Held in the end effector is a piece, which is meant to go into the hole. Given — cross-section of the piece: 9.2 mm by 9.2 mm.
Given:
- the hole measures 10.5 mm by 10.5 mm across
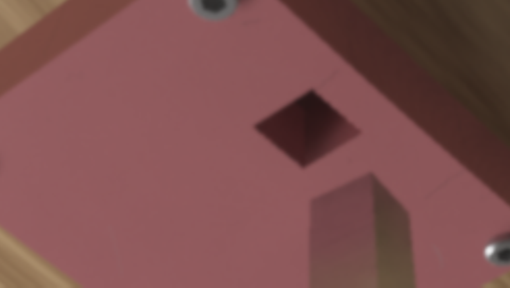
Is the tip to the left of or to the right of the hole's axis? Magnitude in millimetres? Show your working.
Tip at (359, 206), hole at (308, 130)
Gap along the axis ≈ 11.5 mm
Pushed straight in, it lands at (357, 147)
Its miss has a component of 48.8 px to the right
Scale that way ≈ 7.39 px/mm
Offset = 48.8 / 7.39 = 6.6 mm
=> Right, 6.6 mm
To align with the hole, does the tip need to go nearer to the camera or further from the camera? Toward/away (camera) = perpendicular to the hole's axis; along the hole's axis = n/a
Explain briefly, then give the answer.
Tip at (359, 206), hole at (308, 130)
Gap along the axis ≈ 11.5 mm
Pushed straight in, it lands at (357, 147)
Its miss has a component of 18.0 px further from the camera
Scale that way ≈ 5.3 px/mm
Offset = 18.0 / 5.3 = 3.4 mm
=> Nearer
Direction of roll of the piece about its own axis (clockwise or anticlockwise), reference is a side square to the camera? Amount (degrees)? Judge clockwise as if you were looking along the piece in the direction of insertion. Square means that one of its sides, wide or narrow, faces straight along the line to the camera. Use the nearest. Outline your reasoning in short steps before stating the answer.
Across its tip, its midline runs from (329, 220) to (390, 192)
Square to the camera, that would run from (323, 208) to (396, 204)
So it's rolled about 31° anticlockwise
=> Anticlockwise, 31°
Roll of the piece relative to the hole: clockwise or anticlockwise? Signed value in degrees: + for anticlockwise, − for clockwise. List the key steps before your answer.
Across its tip, its midline runs from (329, 220) to (390, 192)
Matched to the hole, that would run from (332, 222) to (388, 190)
So it's rolled about 7° clockwise
=> -7
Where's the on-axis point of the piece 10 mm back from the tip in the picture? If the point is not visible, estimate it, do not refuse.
(362, 262)
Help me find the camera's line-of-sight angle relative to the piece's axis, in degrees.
45°
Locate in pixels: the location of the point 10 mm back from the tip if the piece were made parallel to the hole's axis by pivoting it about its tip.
(362, 263)
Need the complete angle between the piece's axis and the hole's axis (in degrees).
1°
